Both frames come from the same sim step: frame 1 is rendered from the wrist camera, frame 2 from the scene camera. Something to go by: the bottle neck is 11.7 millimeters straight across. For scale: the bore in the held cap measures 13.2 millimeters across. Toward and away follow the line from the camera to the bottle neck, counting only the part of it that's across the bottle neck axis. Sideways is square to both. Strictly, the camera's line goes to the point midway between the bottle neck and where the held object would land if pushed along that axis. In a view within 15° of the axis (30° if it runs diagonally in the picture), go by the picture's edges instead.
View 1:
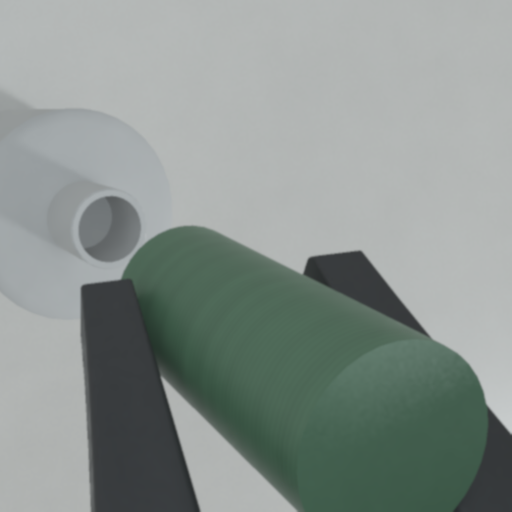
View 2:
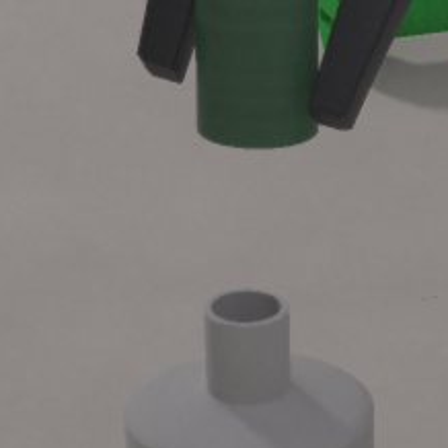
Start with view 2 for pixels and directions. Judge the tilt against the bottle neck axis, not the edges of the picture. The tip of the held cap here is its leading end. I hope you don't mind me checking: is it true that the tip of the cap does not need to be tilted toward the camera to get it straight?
Yes
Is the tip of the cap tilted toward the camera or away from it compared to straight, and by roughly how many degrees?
Toward the camera, 6.2°
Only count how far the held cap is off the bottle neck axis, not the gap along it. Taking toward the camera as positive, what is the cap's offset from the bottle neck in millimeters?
-3.0 mm
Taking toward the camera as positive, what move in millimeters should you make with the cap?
3.0 mm
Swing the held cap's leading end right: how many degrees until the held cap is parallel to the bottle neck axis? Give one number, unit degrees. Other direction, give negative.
1.2
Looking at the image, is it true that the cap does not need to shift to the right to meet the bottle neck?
Yes
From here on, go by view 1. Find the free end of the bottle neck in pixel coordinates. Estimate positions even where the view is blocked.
[110, 229]
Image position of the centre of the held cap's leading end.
[182, 295]
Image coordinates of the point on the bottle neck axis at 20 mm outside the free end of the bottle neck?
[172, 255]
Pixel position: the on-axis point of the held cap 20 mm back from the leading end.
[294, 375]
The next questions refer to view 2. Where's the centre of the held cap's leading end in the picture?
[257, 131]
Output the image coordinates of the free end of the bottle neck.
[246, 306]
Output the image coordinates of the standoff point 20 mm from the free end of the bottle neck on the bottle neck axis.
[242, 170]
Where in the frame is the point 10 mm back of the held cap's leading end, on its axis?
[257, 57]
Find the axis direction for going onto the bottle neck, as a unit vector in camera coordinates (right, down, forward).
[-0.02, 0.85, 0.53]
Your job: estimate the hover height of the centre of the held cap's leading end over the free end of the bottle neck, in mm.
24.3 mm
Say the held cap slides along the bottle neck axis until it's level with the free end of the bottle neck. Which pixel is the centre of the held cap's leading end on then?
[262, 296]
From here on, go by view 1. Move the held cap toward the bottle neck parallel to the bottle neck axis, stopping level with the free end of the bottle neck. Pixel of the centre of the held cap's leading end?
[104, 254]
